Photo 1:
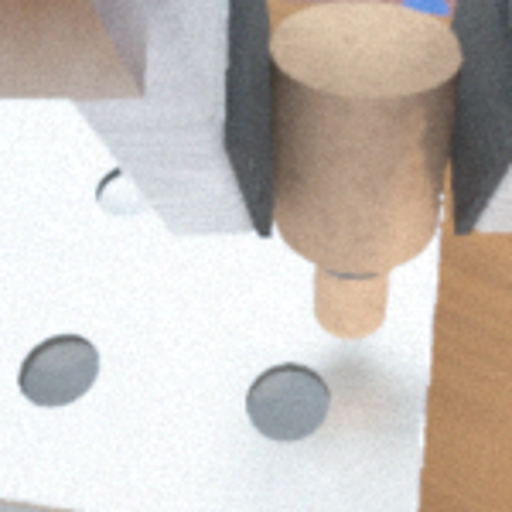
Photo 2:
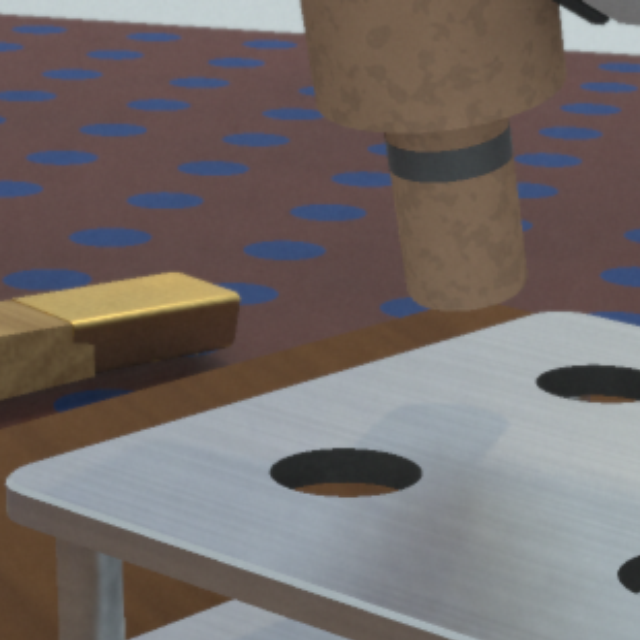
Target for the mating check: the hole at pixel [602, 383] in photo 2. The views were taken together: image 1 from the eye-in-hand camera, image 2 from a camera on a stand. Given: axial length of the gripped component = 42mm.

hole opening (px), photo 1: (287, 401)
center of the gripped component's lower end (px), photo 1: (349, 312)
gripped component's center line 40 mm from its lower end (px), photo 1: (365, 60)
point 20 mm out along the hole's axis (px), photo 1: (279, 332)
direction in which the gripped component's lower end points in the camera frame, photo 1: [-0.04, 0.79, 0.62]
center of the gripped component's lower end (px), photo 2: (468, 286)
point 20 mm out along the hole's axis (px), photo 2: (612, 158)
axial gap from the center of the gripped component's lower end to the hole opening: 9.2 mm
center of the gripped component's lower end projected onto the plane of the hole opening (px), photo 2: (465, 390)
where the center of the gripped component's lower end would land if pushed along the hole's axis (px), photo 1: (349, 343)

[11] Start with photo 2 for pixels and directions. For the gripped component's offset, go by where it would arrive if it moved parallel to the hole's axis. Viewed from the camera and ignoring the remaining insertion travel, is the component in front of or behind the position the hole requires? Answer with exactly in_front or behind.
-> in_front

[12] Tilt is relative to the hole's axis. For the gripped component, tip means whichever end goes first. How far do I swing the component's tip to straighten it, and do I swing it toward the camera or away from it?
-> 10°, toward the camera

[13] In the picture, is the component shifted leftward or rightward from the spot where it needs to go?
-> It's shifted leftward.

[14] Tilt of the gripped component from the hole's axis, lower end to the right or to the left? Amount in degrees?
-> right, 8°

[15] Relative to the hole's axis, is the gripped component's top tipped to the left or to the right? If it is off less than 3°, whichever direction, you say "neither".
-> left

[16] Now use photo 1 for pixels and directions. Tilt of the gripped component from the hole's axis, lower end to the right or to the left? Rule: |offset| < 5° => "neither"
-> neither
